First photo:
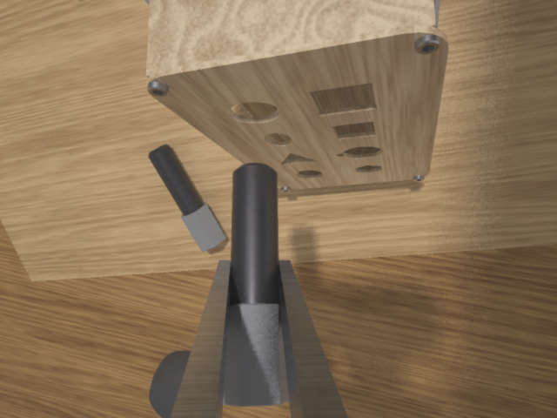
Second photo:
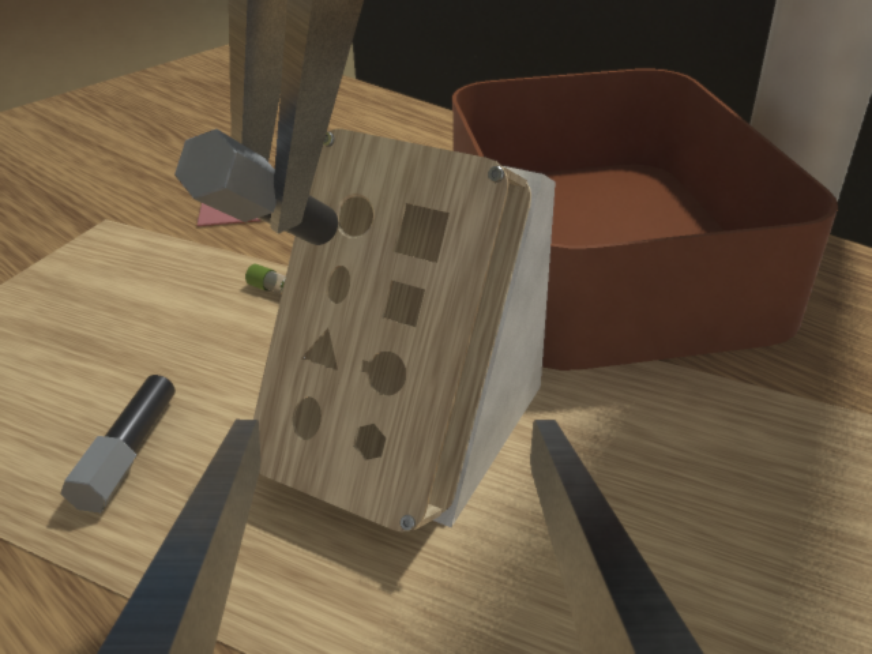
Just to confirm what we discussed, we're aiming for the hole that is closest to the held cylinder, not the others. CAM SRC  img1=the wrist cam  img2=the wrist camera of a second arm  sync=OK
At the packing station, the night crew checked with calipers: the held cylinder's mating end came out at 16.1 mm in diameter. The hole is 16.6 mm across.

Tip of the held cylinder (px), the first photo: (255, 169)
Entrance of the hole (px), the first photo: (254, 113)
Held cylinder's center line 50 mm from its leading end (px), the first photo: (254, 312)
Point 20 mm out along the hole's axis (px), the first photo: (254, 168)
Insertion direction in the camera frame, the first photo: [-0.01, -0.98, 0.18]
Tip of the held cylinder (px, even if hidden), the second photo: (321, 226)
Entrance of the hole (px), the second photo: (354, 216)
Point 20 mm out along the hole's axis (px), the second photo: (328, 209)
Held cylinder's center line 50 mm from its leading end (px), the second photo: (252, 189)
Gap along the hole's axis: 18 mm
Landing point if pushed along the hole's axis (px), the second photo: (345, 231)
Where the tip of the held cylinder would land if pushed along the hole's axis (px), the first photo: (254, 121)

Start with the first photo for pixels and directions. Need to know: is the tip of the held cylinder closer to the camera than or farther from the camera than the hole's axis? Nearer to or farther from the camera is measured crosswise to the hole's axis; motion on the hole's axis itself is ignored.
Farther

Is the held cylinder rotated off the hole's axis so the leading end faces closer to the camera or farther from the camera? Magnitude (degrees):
Farther, 8.5°

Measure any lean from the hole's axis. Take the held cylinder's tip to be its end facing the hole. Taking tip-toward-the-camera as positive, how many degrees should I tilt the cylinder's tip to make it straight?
8.5 degrees

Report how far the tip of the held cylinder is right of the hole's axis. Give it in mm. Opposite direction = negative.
0

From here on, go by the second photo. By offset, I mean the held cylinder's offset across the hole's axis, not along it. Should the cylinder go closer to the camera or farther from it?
Closer

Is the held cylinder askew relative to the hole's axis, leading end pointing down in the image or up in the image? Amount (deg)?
Down, 8.1°

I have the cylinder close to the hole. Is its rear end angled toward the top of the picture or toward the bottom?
Top
